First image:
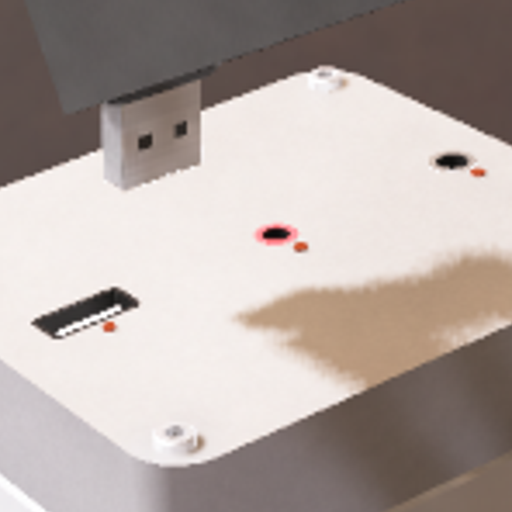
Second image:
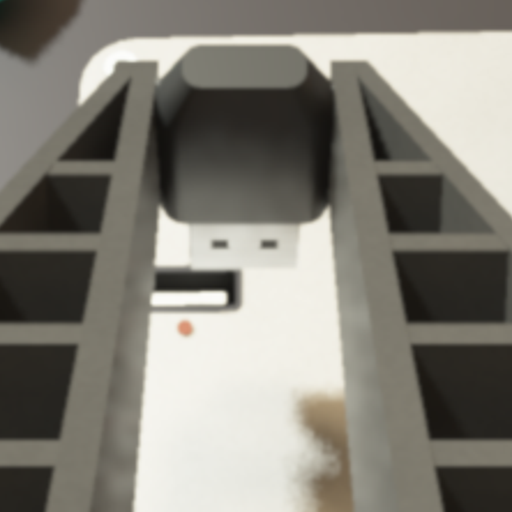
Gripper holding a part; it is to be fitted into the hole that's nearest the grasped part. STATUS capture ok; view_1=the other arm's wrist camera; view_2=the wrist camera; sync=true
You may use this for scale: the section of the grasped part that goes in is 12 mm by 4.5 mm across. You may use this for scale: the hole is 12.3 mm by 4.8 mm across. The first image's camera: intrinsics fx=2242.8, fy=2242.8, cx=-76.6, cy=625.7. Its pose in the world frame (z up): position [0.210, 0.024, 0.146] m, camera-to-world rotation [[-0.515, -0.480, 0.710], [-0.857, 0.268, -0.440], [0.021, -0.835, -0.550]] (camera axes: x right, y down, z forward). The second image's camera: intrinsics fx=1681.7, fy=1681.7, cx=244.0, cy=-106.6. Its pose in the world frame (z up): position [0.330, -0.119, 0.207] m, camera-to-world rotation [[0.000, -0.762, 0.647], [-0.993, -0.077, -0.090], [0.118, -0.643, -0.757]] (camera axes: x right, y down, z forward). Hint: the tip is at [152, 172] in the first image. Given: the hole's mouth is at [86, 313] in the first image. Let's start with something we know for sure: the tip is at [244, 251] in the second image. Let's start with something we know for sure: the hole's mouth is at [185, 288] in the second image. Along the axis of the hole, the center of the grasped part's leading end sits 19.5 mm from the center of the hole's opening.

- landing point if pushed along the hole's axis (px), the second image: [249, 330]
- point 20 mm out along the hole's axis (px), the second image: [175, 206]
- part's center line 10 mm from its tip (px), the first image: [151, 97]
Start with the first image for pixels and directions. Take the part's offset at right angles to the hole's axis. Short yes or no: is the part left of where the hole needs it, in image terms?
No
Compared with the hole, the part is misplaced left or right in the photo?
Right
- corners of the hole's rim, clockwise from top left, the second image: [136, 271], [236, 270], [236, 306], [134, 307]
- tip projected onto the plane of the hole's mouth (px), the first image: [159, 308]
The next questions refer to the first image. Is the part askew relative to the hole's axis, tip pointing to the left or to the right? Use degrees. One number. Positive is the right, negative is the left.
-1.5
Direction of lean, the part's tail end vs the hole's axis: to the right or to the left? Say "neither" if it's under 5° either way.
neither
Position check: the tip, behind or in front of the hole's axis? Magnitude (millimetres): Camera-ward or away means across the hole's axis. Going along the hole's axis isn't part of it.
0.3 mm in front
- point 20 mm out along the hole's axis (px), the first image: [76, 173]
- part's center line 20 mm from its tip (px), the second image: [244, 156]
